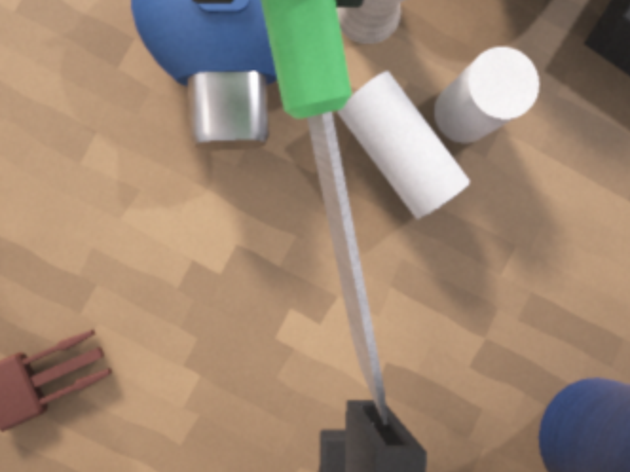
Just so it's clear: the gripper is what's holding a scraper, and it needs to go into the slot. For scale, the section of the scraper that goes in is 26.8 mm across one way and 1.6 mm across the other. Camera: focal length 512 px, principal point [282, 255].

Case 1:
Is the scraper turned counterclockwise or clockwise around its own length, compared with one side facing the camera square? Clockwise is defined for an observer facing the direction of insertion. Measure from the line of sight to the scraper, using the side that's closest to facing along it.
Counterclockwise

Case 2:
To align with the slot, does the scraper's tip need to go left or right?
Right

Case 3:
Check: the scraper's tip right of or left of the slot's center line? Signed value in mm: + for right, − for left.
-2

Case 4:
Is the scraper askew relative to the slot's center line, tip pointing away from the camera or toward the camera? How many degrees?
Away, 19 degrees

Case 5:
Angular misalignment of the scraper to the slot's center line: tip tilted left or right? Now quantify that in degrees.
Right, 10 degrees

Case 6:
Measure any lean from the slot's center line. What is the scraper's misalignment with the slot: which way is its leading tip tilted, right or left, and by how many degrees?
Right, 10 degrees

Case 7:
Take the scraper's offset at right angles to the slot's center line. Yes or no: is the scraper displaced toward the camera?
No
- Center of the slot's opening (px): [379, 420]
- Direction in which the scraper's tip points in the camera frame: [0.22, 0.94, 0.25]
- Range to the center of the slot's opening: 11.1 cm
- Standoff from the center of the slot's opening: 4 mm
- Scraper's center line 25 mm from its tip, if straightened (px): [373, 278]
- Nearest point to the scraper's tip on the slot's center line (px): [380, 402]
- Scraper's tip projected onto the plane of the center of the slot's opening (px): [372, 409]
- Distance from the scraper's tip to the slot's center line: 8 mm
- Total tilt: 22 degrees
